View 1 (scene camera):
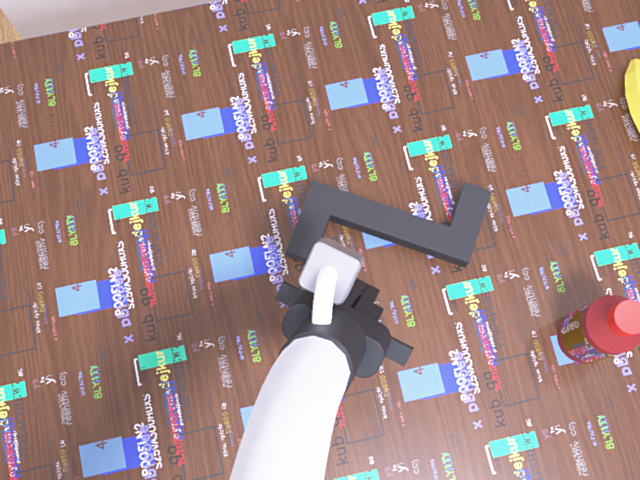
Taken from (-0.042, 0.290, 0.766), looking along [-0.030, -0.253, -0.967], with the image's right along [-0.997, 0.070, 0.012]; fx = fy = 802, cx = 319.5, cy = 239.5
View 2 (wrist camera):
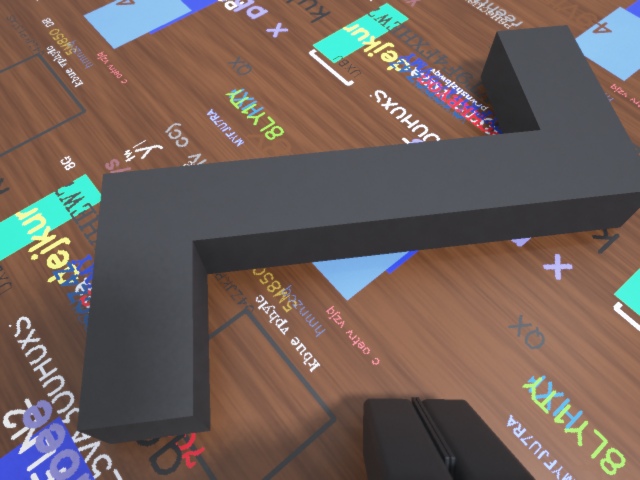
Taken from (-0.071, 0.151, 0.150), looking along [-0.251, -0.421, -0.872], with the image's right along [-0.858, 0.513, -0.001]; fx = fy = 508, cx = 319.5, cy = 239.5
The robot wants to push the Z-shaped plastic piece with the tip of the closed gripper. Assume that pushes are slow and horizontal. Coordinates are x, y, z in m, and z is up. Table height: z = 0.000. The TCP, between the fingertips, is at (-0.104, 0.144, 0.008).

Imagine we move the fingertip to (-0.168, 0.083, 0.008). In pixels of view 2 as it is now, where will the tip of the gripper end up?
(459, 169)

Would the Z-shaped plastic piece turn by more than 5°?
Yes
